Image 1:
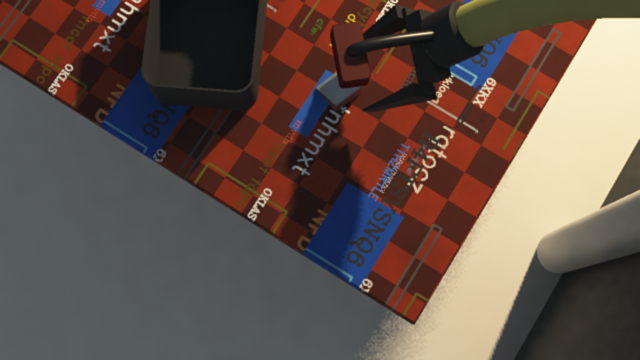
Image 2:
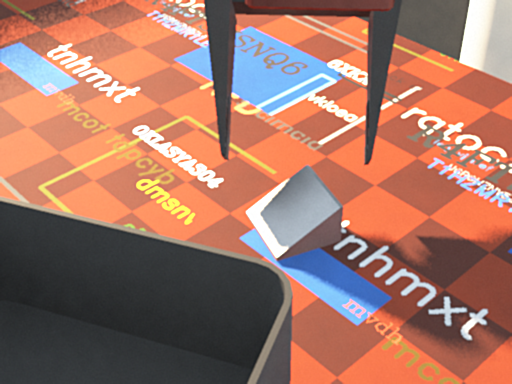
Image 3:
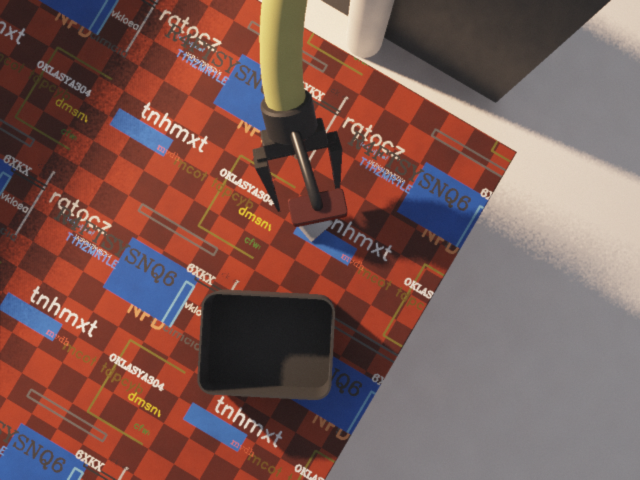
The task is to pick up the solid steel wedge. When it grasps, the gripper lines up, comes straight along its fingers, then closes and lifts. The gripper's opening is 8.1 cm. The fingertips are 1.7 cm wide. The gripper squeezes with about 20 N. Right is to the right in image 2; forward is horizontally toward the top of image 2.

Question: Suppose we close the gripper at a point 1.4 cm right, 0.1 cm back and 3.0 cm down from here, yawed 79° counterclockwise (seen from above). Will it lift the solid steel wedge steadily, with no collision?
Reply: No.
